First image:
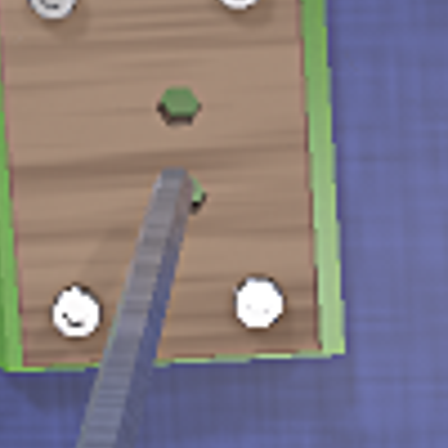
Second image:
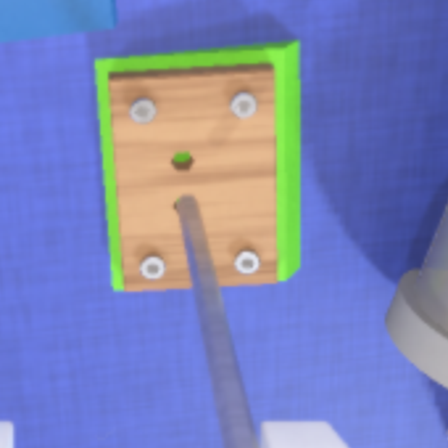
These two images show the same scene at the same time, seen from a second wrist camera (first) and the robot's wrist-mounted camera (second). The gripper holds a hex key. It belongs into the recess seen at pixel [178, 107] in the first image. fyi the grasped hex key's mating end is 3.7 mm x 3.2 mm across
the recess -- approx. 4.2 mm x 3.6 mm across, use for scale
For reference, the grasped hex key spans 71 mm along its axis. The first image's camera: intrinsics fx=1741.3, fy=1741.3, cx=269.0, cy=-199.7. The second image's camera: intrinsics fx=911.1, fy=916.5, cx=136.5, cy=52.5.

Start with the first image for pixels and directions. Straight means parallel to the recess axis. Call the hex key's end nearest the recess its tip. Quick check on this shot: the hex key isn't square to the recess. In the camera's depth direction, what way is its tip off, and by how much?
Toward the camera, 3.2°
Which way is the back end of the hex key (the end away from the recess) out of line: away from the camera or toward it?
Away from the camera
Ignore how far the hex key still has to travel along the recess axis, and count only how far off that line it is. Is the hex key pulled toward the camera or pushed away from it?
pushed
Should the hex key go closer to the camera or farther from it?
Closer
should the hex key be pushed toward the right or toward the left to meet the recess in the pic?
toward the left
